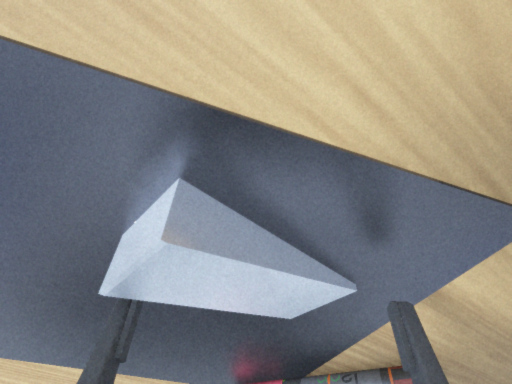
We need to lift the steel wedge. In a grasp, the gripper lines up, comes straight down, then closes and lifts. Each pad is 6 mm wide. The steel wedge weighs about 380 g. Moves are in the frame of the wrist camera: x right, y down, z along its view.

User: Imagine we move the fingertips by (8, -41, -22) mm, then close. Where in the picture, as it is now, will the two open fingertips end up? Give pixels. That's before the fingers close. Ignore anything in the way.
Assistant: (143, 190) and (444, 194)

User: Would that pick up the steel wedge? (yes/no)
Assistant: no

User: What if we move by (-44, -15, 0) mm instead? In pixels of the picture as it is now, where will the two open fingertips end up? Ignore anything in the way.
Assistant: (27, 257) and (270, 262)

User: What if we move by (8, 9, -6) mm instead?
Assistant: (157, 328) and (417, 335)

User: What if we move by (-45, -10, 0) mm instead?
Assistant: (24, 273) and (267, 278)
